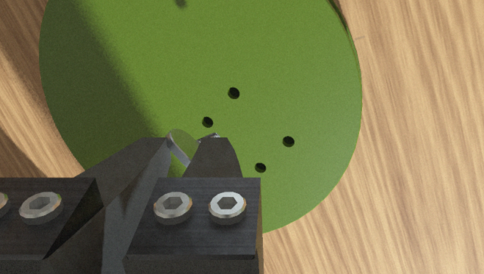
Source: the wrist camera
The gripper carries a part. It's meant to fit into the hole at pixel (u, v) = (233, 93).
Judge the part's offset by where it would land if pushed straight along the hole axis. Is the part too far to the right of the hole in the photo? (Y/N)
Y
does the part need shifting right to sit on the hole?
no
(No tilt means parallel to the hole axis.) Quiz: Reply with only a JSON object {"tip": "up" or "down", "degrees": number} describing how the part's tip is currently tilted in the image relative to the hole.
{"tip": "down", "degrees": 16}
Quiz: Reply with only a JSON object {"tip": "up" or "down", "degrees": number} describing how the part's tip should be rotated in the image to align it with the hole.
{"tip": "up", "degrees": 16}
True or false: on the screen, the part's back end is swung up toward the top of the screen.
True
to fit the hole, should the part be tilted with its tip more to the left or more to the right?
left
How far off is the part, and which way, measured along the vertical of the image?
7 mm toward the bottom
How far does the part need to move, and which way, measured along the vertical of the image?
7 mm toward the top
